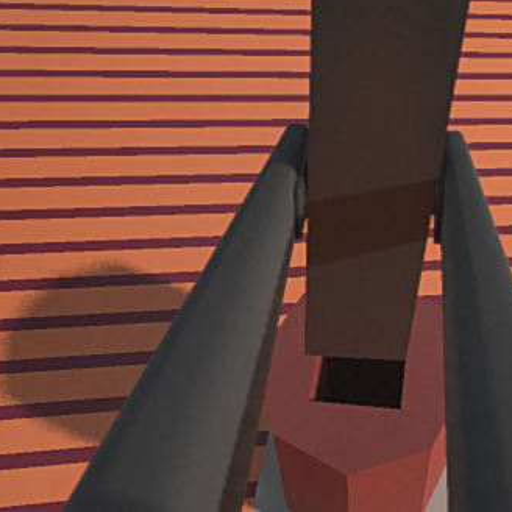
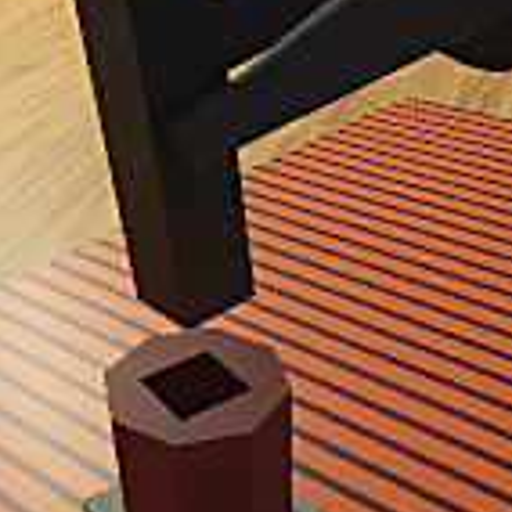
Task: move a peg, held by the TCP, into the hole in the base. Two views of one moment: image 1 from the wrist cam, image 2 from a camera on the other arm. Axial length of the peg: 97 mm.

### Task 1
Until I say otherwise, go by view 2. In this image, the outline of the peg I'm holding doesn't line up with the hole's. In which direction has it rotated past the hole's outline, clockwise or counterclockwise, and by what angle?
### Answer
Counterclockwise, 4.0°.

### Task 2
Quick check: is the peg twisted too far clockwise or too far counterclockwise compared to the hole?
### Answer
counterclockwise

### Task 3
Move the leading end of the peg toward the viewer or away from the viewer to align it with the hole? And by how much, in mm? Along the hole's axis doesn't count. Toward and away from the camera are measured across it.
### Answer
toward, 1 mm

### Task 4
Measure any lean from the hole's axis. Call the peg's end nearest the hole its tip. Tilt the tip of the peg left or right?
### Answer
Left

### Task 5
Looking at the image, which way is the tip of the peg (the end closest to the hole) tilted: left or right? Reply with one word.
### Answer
right
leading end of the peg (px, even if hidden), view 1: [358, 316]
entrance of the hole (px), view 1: [360, 361]
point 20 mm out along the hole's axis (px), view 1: [361, 314]
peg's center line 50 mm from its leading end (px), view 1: [375, 138]
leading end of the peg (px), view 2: [196, 301]
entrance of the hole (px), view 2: [194, 384]
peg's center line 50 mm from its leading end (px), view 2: [160, 84]
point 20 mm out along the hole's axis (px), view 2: [188, 315]
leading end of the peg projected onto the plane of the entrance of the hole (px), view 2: [202, 381]
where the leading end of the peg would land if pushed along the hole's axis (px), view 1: [358, 370]

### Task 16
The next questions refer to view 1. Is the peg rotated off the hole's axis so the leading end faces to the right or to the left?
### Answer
left
